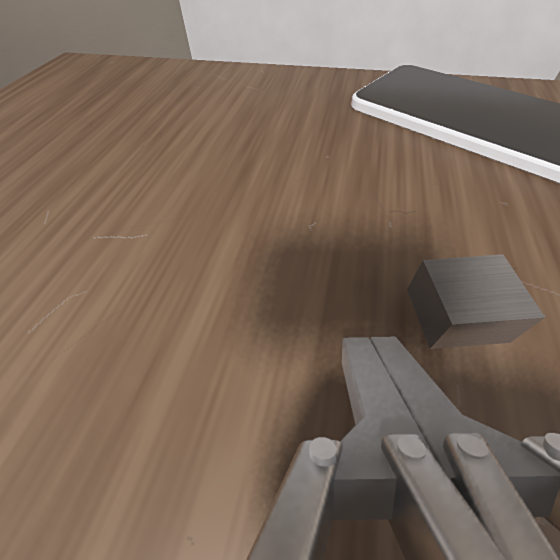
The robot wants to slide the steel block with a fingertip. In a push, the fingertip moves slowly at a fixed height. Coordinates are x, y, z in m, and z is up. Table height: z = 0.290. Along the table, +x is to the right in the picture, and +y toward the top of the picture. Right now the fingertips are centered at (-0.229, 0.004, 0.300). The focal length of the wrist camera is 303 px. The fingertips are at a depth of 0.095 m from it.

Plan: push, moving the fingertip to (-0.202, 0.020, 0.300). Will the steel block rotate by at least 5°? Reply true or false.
false
